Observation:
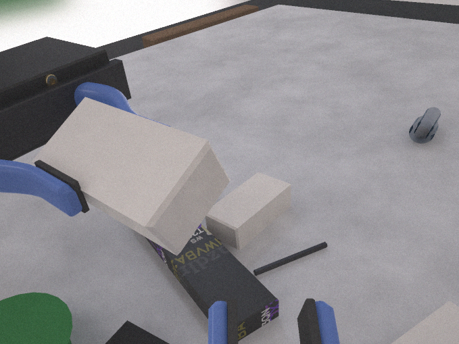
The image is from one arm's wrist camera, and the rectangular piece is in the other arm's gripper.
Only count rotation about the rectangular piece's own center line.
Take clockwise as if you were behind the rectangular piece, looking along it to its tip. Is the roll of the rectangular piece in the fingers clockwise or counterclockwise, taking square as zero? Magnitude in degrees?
clockwise, 24°
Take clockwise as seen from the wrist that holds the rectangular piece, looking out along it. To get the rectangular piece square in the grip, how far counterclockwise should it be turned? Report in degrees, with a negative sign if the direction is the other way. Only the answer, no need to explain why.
24
